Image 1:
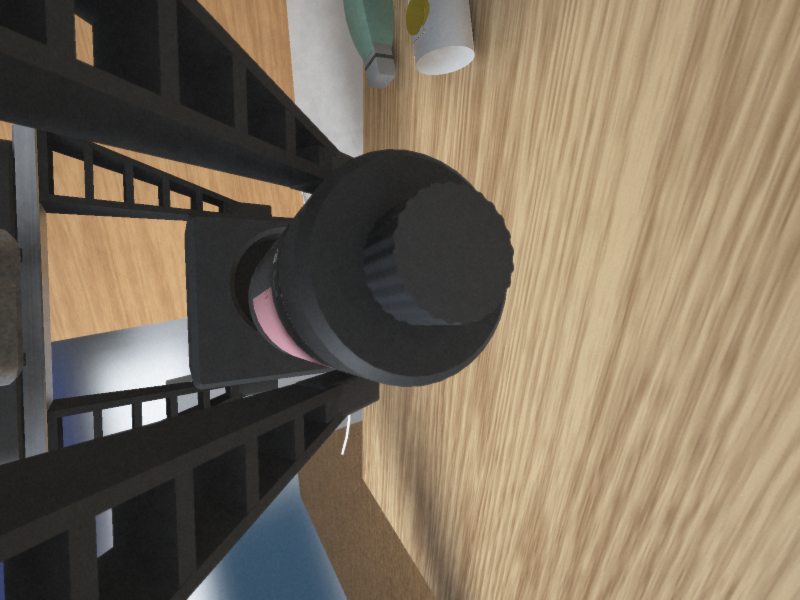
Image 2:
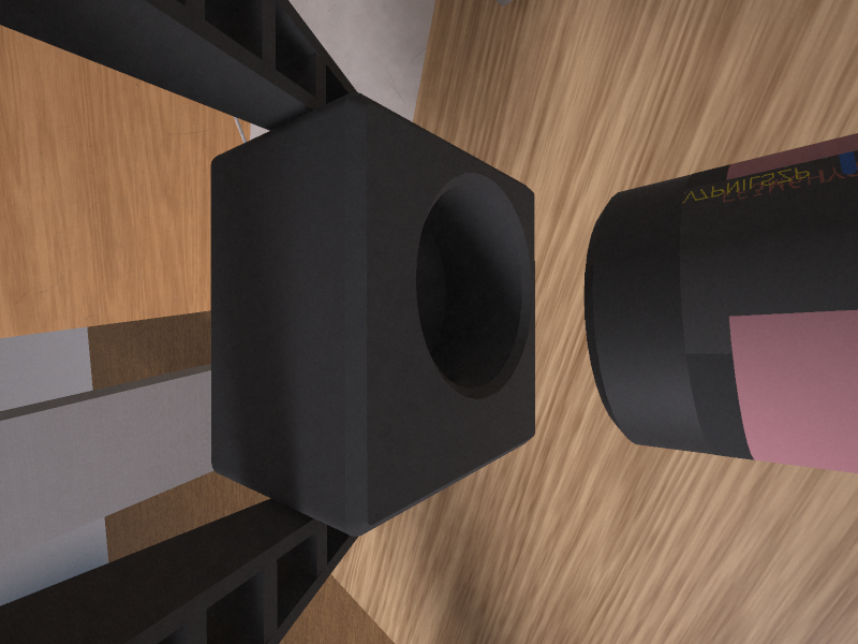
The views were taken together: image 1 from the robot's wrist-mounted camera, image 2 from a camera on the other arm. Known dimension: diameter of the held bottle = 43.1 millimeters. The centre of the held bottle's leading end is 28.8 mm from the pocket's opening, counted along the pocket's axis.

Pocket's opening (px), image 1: (290, 283)
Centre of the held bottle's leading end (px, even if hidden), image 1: (310, 297)
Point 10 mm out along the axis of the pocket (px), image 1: (296, 282)
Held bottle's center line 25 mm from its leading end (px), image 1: (329, 292)
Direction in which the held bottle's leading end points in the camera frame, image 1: [-0.43, 0.08, 0.90]
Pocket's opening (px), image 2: (486, 287)
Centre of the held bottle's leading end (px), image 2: (627, 317)
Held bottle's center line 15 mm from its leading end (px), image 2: (731, 311)
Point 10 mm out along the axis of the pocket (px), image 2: (528, 285)
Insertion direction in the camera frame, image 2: [-0.79, 0.00, 0.61]
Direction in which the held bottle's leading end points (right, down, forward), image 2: [-0.75, 0.06, 0.66]
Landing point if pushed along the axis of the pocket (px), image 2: (485, 316)
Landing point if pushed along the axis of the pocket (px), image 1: (290, 298)
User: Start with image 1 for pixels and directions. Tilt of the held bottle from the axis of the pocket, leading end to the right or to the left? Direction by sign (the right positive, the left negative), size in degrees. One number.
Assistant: 4.1
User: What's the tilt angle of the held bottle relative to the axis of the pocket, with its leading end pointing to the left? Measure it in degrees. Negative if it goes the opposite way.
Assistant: -4.1
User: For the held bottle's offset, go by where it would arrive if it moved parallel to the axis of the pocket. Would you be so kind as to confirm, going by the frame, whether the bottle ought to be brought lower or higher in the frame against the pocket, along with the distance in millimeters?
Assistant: Higher, 6.5 mm
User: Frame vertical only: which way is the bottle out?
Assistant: Toward the bottom
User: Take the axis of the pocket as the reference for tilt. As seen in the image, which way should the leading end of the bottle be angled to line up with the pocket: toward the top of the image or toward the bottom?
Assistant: top
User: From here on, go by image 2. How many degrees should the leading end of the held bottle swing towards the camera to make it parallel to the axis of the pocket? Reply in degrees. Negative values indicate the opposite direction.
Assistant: 3.8
